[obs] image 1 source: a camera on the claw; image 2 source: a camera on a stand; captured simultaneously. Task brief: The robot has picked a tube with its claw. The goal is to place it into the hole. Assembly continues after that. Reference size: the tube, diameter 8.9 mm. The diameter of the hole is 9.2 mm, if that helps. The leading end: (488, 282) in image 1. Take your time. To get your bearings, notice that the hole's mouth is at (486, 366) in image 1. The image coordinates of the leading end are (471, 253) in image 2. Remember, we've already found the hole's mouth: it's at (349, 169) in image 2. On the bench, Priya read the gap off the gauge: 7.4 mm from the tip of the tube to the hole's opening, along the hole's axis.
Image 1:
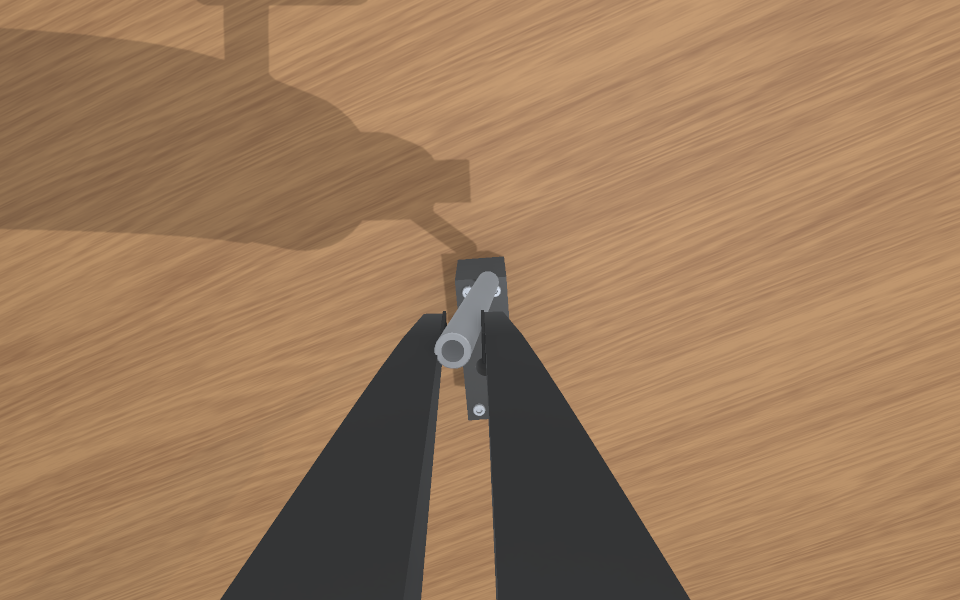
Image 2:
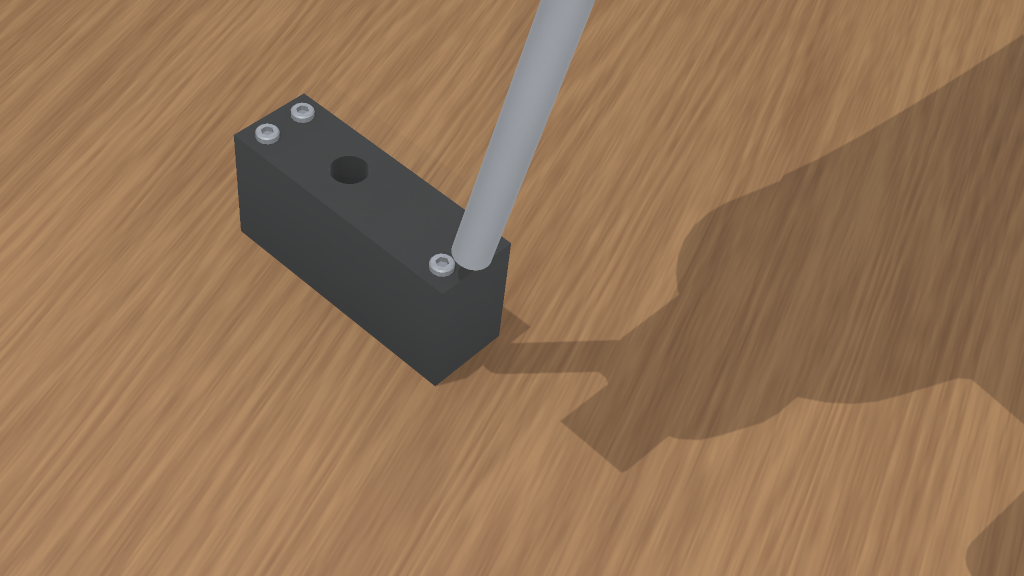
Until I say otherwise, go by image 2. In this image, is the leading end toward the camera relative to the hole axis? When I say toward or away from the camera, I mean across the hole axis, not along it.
Yes

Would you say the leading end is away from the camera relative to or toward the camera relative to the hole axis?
Toward

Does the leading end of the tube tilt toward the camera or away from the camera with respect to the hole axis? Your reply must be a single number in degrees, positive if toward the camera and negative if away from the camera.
-3

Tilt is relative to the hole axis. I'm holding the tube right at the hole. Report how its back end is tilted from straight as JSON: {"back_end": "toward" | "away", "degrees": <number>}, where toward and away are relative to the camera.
{"back_end": "toward", "degrees": 3}

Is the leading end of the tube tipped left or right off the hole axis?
Left

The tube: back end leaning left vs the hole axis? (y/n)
No

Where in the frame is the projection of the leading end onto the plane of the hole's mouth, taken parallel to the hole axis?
(469, 276)

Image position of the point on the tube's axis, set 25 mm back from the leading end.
(501, 175)

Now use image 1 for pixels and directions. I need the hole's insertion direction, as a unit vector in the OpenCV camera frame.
[0.01, -0.33, 0.94]

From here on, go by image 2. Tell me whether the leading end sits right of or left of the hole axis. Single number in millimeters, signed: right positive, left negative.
27.7

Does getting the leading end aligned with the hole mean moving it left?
Yes

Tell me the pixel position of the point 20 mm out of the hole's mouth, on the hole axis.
(349, 103)

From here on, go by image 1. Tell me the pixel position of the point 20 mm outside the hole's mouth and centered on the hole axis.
(486, 387)

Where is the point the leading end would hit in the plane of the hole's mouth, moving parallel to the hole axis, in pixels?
(487, 276)

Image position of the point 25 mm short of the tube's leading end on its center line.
(482, 292)

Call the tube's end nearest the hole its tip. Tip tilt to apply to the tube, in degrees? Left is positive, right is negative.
+5°

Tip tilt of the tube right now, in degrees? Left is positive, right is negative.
-5°
